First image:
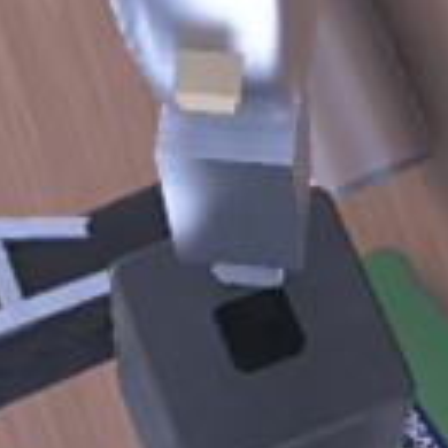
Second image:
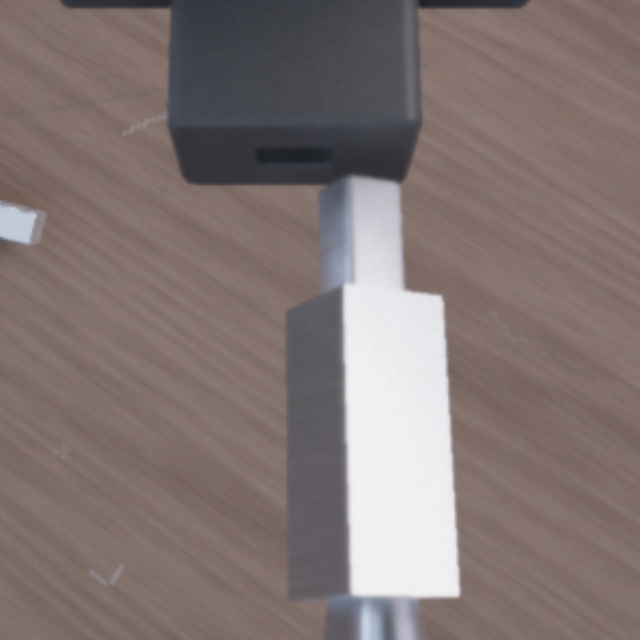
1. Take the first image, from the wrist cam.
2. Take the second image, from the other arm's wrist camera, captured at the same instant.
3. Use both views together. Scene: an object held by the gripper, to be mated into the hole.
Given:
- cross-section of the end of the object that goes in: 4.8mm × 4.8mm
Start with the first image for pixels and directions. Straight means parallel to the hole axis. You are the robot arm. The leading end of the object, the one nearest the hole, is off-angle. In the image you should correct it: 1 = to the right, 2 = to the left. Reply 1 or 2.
2

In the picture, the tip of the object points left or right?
right

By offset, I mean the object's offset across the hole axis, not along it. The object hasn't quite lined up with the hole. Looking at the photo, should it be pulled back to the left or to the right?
It should be pulled back to the right.

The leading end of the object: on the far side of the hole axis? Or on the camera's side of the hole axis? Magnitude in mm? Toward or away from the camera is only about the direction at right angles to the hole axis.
far side, 4.8 mm

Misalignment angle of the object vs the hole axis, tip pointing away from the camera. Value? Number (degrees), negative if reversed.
1

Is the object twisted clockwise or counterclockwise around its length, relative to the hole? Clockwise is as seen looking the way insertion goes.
clockwise

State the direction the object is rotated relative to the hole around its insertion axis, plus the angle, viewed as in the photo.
clockwise, 28°

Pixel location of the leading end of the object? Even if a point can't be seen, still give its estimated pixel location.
[252, 253]

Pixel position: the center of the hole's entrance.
[260, 327]

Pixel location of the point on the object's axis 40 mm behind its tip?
[218, 14]

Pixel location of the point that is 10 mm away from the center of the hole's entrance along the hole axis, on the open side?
[264, 278]

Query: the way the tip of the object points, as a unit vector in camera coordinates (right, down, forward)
[0.07, 0.50, 0.86]

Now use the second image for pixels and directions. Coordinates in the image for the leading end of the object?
[358, 187]

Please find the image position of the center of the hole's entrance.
[294, 157]

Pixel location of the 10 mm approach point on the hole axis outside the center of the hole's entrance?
[294, 296]

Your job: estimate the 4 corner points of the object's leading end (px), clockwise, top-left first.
[314, 192], [346, 173], [403, 183], [370, 200]

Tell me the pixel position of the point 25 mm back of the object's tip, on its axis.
[370, 556]

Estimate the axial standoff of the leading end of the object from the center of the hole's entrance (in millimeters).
1.9 mm

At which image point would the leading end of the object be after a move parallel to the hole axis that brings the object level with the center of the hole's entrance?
[358, 161]

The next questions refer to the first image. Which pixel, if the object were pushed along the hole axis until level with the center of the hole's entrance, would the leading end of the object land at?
[251, 262]

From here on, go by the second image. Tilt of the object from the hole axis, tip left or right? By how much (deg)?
left, 1 degree
